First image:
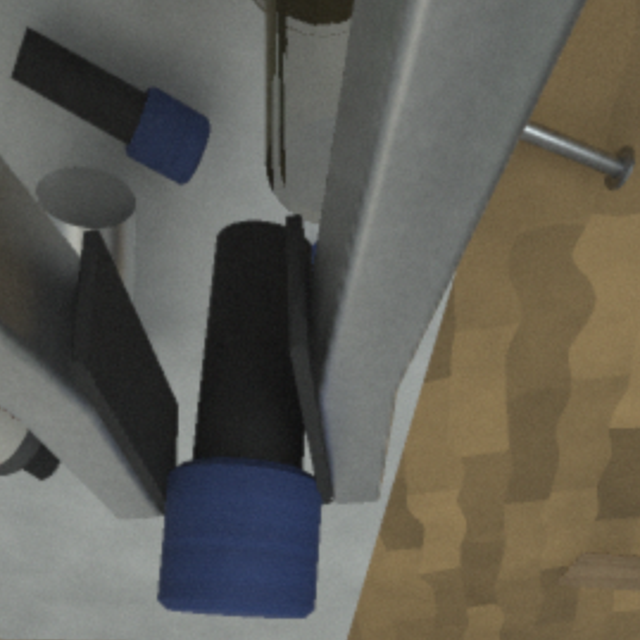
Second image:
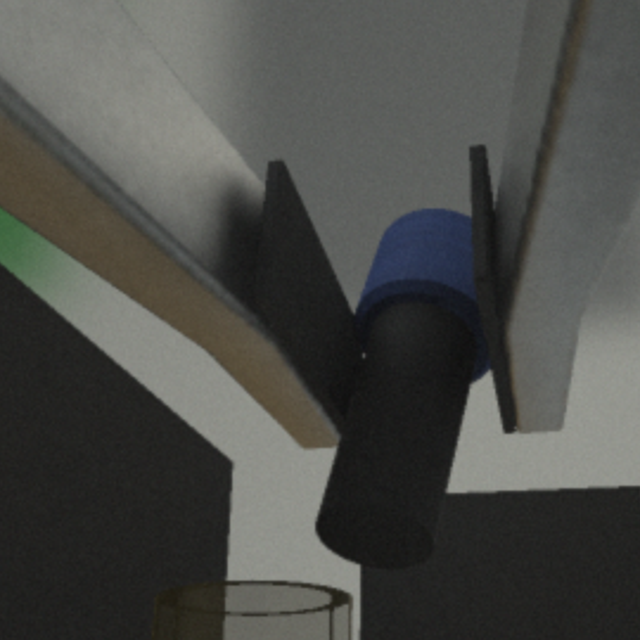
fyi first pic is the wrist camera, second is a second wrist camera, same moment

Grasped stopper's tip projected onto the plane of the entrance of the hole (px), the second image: (374, 602)
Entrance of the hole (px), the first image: (335, 168)
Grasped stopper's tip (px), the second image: (374, 537)
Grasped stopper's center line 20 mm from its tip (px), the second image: (414, 386)

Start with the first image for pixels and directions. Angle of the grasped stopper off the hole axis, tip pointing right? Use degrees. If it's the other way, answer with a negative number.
5
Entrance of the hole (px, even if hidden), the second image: (258, 599)
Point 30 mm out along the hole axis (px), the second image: (277, 294)
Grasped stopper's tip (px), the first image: (264, 246)

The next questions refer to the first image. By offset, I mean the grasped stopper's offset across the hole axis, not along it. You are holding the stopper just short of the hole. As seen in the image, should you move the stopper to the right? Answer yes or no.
Yes

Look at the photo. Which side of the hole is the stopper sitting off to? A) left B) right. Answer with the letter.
A
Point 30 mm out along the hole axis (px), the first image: (348, 377)

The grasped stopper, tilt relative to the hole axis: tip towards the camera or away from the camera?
Towards

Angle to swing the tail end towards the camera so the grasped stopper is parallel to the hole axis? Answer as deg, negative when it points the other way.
20
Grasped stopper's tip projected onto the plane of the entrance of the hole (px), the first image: (264, 210)

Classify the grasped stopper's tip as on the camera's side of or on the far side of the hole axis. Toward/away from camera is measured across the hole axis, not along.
Far side

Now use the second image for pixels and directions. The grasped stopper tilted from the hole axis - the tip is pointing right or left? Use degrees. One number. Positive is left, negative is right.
13

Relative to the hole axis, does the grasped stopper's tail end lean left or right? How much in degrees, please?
13° right
